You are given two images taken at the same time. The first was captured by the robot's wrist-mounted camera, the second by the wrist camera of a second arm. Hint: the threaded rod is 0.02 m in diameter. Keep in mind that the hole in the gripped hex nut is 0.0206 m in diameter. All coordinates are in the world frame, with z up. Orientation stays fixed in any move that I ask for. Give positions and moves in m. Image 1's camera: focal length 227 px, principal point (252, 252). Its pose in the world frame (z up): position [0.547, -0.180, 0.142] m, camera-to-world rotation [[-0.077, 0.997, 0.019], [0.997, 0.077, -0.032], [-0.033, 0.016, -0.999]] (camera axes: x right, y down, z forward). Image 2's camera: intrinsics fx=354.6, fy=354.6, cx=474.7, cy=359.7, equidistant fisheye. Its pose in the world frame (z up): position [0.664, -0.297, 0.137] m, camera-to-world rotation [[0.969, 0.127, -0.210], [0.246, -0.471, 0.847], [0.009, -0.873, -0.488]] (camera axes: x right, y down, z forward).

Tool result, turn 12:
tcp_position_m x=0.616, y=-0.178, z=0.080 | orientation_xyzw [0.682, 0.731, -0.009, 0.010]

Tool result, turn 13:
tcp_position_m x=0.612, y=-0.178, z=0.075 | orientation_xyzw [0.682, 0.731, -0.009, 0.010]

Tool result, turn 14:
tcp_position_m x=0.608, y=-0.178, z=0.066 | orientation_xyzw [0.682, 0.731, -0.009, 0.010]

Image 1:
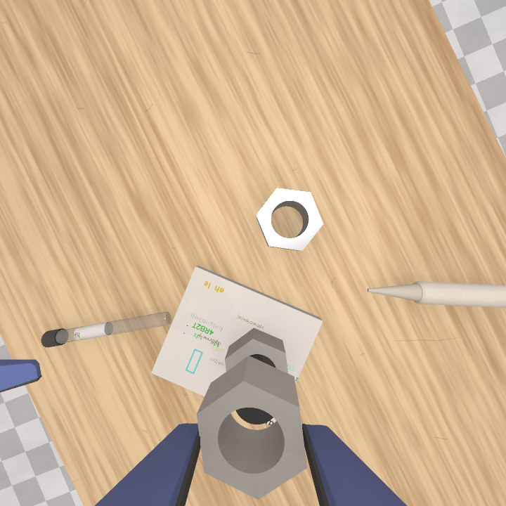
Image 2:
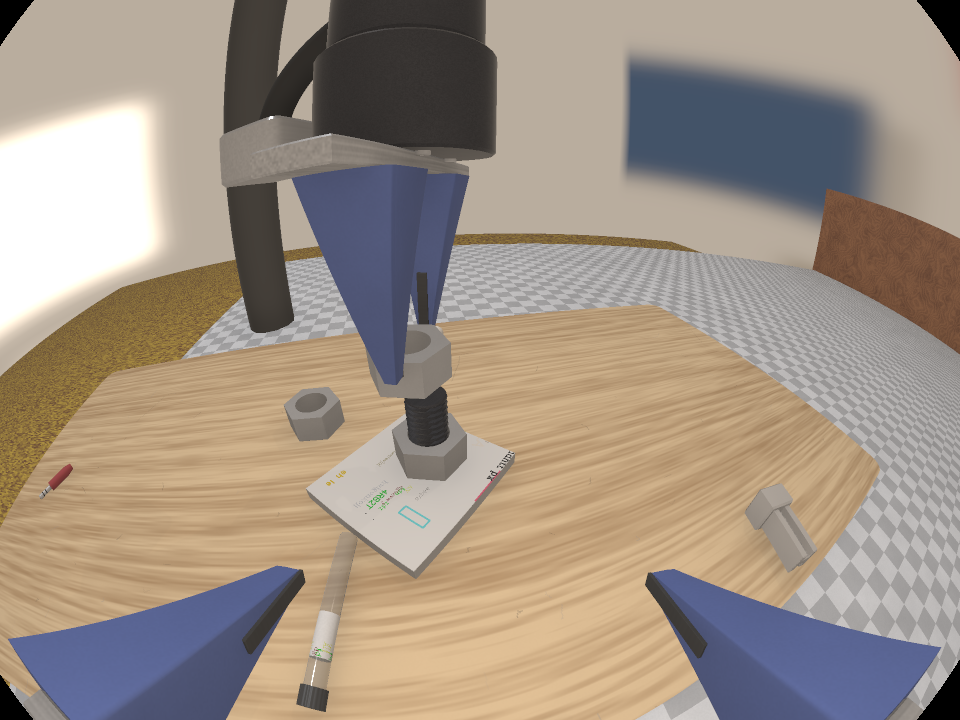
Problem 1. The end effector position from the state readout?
x=0.608, y=-0.178, z=0.066
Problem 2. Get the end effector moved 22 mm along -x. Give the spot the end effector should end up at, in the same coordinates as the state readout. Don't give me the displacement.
x=0.586, y=-0.178, z=0.066
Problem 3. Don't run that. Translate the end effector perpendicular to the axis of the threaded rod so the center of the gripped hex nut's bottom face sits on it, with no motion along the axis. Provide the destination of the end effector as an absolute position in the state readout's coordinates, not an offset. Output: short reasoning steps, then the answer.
Now at x=0.608, y=-0.178, z=0.066
Move by x=0.006, y=0.001, z=0.000
x: 0.608 + 0.006 = 0.614
y: -0.178 + 0.001 = -0.177
z: 0.066 + 0.000 = 0.066
Answer: x=0.614, y=-0.177, z=0.066
